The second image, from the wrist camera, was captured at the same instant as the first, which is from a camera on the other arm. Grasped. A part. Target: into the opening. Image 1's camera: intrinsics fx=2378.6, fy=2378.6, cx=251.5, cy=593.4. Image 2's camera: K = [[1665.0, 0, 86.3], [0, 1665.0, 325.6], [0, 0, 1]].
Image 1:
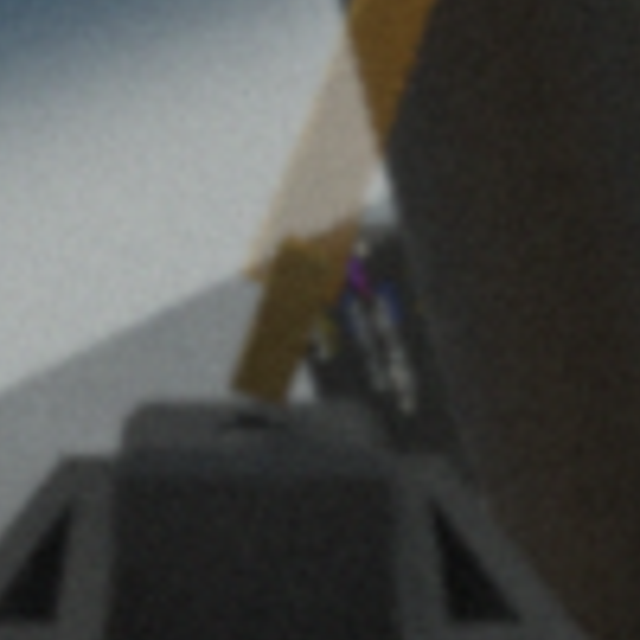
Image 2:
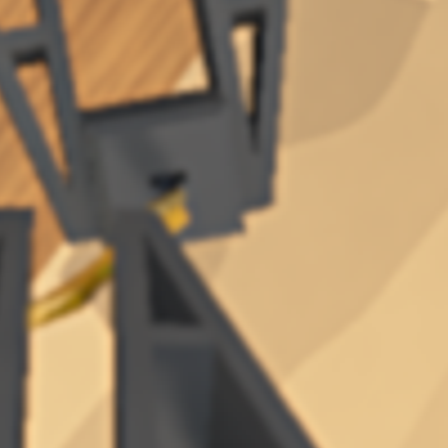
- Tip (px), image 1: (251, 389)
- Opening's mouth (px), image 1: (251, 420)
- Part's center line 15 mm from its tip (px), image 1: (327, 180)
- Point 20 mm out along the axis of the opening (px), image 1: (251, 116)
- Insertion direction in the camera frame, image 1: [0.00, 0.96, 0.29]
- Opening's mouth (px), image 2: (170, 190)
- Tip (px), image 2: (174, 210)
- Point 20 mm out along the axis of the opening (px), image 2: (192, 223)
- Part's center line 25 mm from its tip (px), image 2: (125, 250)
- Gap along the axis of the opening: 0.16 cm
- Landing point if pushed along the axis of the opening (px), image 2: (172, 207)
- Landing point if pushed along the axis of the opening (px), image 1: (251, 413)
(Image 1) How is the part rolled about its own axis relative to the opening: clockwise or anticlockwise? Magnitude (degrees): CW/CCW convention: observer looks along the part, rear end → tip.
Can't tell exactly from this view: probably between 8° anticlockwise and 41° anticlockwise. I'd look again from closer, or from another side.
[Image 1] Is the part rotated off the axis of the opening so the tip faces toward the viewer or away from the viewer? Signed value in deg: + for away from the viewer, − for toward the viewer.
4
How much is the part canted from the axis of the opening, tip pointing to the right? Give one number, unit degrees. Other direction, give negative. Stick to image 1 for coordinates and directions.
-19
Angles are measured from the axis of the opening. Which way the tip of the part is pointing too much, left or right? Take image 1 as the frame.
It points too much to the left.
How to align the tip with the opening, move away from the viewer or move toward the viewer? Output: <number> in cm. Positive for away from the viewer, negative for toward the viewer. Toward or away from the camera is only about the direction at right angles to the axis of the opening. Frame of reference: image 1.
-0.21
